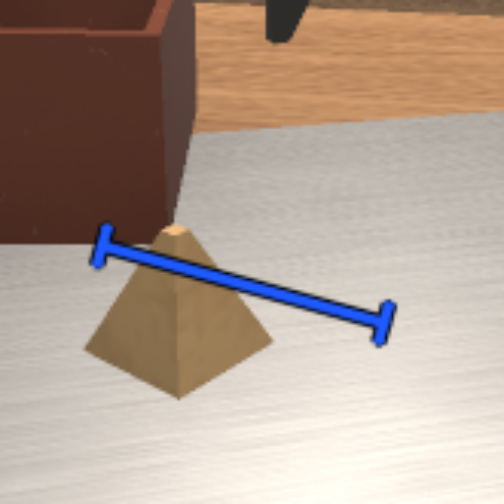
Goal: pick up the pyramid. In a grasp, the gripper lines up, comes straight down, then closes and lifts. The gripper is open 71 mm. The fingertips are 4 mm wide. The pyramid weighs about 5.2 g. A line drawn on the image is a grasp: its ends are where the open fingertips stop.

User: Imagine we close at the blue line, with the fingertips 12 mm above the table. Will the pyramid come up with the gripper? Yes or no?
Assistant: No
